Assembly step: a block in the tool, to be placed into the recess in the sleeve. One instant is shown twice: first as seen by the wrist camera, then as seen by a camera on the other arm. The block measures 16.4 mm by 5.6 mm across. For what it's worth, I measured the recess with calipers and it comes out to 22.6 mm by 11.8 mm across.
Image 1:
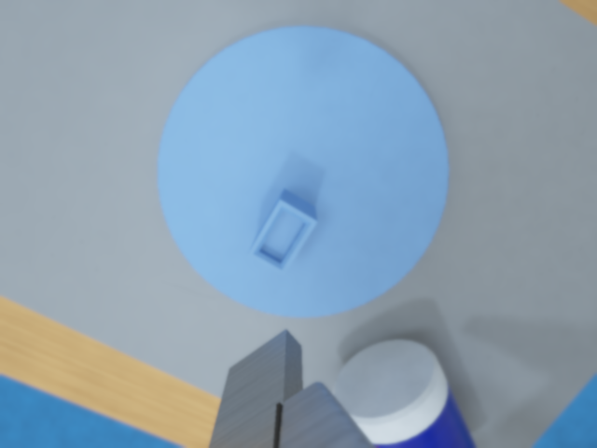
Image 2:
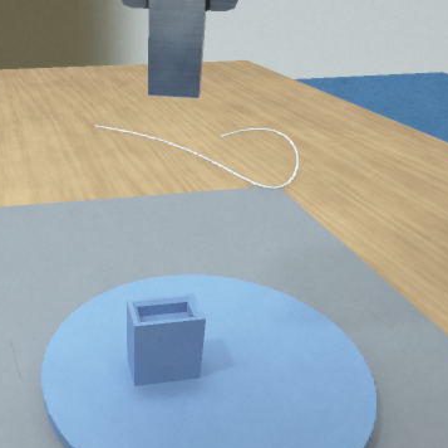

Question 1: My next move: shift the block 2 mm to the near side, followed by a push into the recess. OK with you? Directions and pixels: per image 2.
No. That move goes the wrong way. Tilt the block's rear end 2 degrees to the far side, pivoting on its tip. Twist it 21 degrees counterclockwise, as seen from its rear end. Shift the block 2 mm to the far side. Then slide it straight in.
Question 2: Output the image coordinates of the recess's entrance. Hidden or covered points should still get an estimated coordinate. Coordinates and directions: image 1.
(281, 238)
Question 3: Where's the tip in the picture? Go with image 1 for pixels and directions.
(265, 356)
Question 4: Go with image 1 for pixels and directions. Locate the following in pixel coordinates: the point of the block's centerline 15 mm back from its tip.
(259, 406)
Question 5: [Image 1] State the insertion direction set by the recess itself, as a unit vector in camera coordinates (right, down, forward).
[0.01, -0.25, 0.97]
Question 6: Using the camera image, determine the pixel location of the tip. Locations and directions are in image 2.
(174, 94)
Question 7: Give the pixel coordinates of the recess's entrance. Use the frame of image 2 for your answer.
(165, 308)
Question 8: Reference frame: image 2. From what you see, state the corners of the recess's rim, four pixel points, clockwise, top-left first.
(136, 303), (187, 298), (194, 314), (141, 319)
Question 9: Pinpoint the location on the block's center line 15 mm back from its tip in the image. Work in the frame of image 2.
(176, 43)
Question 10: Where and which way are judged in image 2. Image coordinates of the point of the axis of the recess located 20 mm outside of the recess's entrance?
(167, 268)
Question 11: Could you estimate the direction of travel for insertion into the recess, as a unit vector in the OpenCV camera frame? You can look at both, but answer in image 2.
[-0.01, 0.82, 0.57]
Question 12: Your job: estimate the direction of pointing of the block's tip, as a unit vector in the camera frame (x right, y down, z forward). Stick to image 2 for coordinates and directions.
[0.00, 0.80, 0.60]
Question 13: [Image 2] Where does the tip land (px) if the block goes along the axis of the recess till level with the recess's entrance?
(164, 311)
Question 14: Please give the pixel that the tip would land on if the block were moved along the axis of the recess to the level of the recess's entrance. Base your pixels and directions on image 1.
(284, 242)
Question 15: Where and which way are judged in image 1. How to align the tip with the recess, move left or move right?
Left
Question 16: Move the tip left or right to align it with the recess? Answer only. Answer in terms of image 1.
Left
